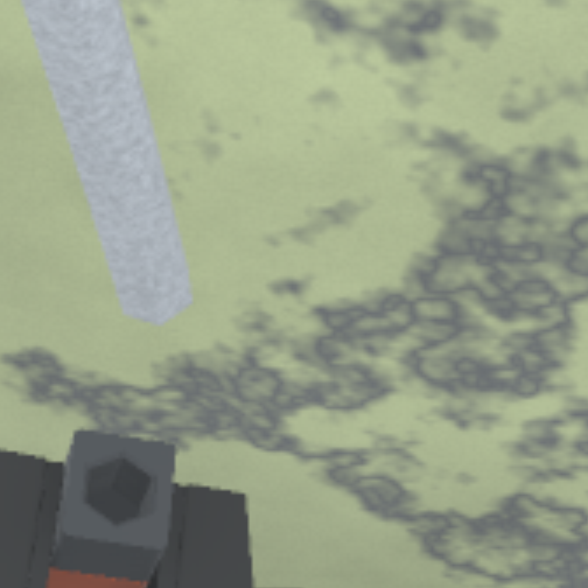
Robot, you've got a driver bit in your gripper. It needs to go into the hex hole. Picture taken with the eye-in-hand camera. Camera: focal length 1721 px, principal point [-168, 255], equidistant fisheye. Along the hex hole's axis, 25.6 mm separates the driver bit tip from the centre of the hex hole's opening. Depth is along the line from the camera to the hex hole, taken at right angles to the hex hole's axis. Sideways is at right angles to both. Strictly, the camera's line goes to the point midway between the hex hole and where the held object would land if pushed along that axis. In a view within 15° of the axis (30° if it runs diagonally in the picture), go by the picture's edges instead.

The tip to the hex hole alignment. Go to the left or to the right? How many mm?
Right, 2.7 mm
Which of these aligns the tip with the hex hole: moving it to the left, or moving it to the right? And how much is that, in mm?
Right, 2.7 mm
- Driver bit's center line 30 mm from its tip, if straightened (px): [242, 39]
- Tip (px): [156, 294]
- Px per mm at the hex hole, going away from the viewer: 10.7
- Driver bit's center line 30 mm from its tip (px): [82, 34]
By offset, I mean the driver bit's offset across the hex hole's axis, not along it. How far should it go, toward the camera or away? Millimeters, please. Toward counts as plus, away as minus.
+3.6 mm
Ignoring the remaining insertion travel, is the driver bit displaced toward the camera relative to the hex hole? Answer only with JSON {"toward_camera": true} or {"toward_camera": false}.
{"toward_camera": false}
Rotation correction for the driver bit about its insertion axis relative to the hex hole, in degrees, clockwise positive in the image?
+10
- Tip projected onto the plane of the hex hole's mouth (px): [104, 441]
